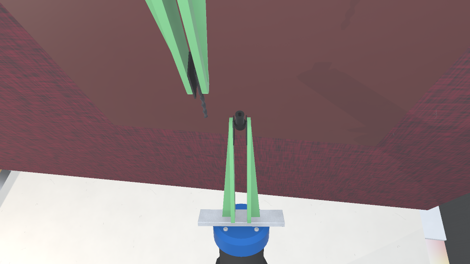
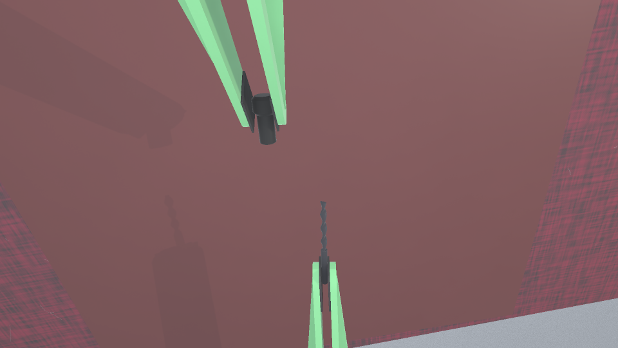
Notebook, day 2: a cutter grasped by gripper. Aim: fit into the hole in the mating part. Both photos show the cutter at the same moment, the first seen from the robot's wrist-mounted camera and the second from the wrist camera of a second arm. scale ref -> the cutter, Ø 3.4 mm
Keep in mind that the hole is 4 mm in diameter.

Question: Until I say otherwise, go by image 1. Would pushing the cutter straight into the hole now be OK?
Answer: Not yet. Tilt the cutter's back end 3° closer to the camera, pivoting on its leading end. Shift the cutter 29 mm right and 13 mm farther from the camera. Then guide it straight in.
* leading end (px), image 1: [205, 116]
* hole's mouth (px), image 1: [239, 114]
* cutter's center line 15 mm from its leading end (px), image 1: [203, 106]
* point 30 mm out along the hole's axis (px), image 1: [239, 96]
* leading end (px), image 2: [323, 202]
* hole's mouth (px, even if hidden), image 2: [268, 142]
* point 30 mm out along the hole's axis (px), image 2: [274, 194]
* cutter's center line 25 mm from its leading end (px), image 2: [323, 241]
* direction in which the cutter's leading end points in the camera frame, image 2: [-0.04, -0.88, -0.48]
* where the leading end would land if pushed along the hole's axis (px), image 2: [320, 152]
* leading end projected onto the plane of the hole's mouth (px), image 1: [209, 131]
